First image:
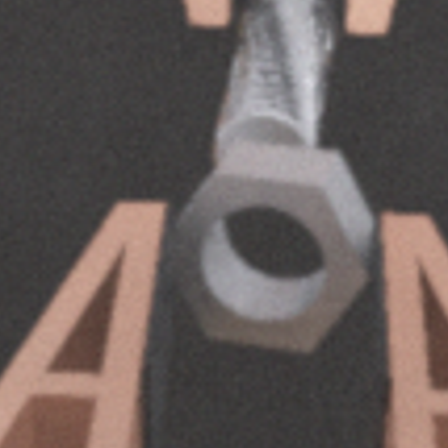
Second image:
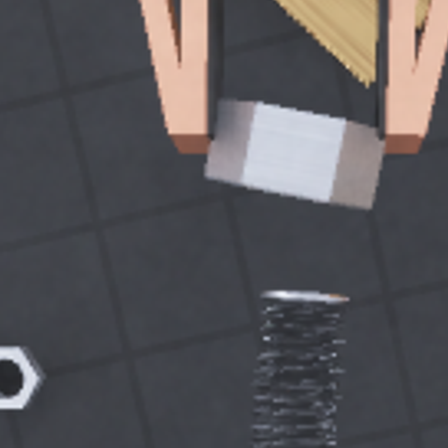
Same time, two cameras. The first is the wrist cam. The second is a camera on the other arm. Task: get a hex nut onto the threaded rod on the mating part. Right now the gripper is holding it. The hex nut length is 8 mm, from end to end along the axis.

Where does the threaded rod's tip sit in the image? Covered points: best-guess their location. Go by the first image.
(263, 157)

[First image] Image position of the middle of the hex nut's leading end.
(282, 226)

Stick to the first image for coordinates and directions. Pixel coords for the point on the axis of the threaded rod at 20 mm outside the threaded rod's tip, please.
(243, 259)

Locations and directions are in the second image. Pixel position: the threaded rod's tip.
(304, 292)

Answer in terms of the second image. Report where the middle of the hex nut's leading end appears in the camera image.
(287, 194)

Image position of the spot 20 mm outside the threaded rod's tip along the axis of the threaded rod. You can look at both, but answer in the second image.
(319, 104)

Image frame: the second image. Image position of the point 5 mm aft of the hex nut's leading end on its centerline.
(296, 148)

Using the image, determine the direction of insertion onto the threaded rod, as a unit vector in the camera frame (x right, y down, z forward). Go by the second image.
[-0.07, 0.99, 0.15]

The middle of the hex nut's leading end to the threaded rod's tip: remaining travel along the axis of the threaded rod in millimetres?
10.5 mm

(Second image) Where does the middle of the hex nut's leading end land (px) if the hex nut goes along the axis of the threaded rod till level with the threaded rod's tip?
(280, 291)

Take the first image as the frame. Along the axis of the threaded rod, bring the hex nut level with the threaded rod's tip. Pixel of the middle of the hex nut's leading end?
(291, 174)

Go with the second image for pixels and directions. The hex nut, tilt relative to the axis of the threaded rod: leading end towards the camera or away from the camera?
Away

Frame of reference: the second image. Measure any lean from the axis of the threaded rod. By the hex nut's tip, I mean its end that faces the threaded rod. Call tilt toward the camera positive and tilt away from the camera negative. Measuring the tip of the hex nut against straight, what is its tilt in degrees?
-5°

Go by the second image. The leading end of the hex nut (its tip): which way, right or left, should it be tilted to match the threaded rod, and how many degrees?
Right, 7°

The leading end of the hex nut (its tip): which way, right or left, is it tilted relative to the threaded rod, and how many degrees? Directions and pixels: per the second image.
Left, 7°

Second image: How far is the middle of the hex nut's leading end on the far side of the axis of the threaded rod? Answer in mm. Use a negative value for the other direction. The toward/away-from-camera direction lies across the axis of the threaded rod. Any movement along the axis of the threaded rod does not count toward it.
1.6

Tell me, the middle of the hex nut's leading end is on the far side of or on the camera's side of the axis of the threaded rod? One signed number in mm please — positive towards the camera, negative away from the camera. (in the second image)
-1.6

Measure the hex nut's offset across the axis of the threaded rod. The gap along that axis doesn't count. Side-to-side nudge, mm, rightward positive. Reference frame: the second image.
2.7 mm

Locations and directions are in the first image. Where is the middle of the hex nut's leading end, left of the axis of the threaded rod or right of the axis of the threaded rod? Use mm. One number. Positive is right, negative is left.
2.9

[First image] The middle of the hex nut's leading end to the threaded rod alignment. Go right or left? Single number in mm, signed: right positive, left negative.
-2.9
